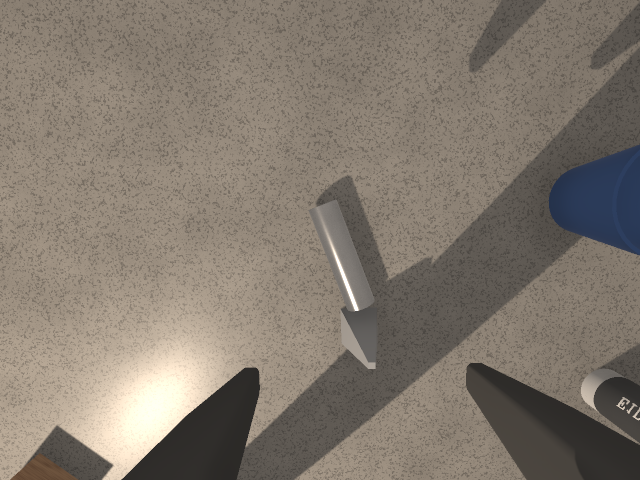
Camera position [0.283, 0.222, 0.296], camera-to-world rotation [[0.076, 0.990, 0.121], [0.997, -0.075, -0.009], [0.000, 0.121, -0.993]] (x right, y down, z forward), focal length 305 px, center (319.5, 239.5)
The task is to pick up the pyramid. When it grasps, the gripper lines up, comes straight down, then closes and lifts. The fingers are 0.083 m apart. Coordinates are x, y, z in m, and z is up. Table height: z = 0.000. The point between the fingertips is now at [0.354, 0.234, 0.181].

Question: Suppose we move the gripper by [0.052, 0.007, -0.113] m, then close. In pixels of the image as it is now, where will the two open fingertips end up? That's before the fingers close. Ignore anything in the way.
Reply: [303, 358] and [408, 356]

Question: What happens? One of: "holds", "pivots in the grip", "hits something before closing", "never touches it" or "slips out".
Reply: holds

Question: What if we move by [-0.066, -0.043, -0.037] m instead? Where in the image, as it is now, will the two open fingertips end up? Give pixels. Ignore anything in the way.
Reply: [174, 219] and [340, 215]

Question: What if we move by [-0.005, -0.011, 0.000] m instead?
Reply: [231, 371] and [438, 367]

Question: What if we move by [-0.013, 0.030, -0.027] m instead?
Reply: [329, 318] and [501, 315]
